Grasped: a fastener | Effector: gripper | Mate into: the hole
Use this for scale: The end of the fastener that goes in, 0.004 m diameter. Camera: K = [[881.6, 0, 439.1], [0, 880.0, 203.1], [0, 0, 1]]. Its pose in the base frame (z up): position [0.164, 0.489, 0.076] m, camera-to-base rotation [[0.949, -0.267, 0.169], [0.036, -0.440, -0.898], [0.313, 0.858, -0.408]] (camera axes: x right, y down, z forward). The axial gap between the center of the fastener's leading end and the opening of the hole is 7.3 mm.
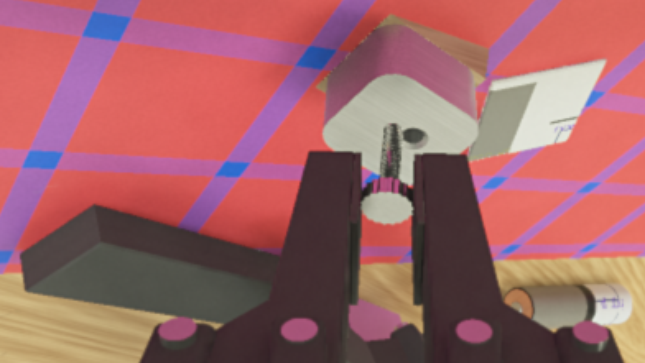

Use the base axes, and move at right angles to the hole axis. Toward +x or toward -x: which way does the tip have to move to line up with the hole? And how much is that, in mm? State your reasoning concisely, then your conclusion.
Move to the right ≈ 3.9 mm, along [0.96, 0.00, 0.29]
Move further from the camera ≈ 9.8 mm, along [-0.07, -0.97, 0.25]
x: 3.9 × 0.96 + 9.8 × -0.07 = 3.1 mm
Answer: 3.1 mm +x
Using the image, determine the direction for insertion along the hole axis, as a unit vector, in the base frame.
[0.28, -0.26, -0.92]
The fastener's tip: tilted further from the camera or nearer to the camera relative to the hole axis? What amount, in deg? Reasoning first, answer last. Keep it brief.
Tip at (393, 129)
10 mm back along its center line: (390, 168)
If it were straight, that would be at (393, 166)
The difference has a component of 1.8 px further from the camera
At about 3.66 px/mm, that's 1.8 / 3.66 = 0.5 mm
Its rear end leans asin(0.5 / 10) = 3° that way, so its tip points nearer to the camera
Answer: 3° nearer
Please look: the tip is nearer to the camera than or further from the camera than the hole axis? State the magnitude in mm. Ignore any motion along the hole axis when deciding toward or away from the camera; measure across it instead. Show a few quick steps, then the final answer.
Tip at (393, 129), hole at (412, 138)
Gap along the axis ≈ 7.3 mm
Pushed straight in, it lands at (393, 104)
Its miss has a component of 34.7 px nearer to the camera
Scale that way ≈ 3.55 px/mm
Offset = 34.7 / 3.55 = 9.8 mm
Answer: 9.8 mm nearer
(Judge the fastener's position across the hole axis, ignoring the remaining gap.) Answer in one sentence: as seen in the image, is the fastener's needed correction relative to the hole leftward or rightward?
Its needed correction is rightward.
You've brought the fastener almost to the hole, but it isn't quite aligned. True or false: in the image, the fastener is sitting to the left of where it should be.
True
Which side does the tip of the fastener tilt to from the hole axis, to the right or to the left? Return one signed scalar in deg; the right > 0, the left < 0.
3
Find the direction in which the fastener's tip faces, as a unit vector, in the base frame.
[0.34, -0.21, -0.92]
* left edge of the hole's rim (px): (401, 138)
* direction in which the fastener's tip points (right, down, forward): [0.03, -0.79, 0.62]
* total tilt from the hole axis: 4°
